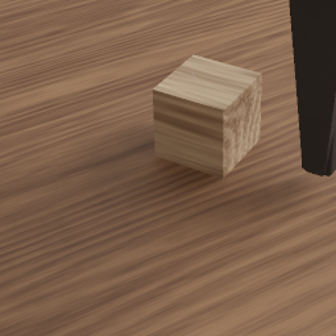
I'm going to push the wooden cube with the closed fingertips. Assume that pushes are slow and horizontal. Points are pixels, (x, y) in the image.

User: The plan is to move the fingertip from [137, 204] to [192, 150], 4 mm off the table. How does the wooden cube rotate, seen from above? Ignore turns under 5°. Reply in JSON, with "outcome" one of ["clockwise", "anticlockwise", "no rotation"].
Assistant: {"outcome": "no rotation"}
